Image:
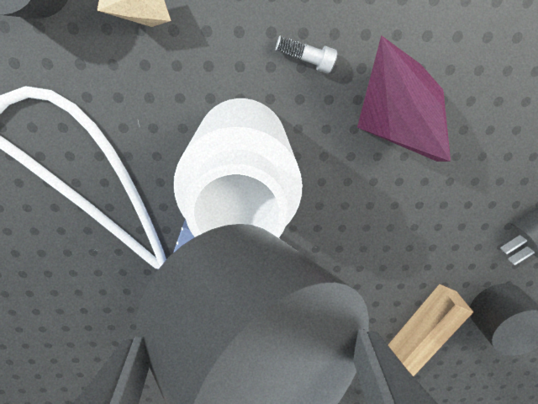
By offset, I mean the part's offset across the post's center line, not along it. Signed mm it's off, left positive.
1.9 mm

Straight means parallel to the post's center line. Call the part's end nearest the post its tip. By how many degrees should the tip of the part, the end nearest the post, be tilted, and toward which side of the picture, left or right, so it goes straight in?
31° to the right

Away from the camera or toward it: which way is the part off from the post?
away

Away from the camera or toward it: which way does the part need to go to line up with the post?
toward

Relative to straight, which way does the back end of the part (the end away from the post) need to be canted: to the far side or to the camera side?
Far side

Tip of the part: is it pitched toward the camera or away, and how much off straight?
Away, 6°

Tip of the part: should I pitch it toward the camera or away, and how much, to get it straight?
Toward, 6°
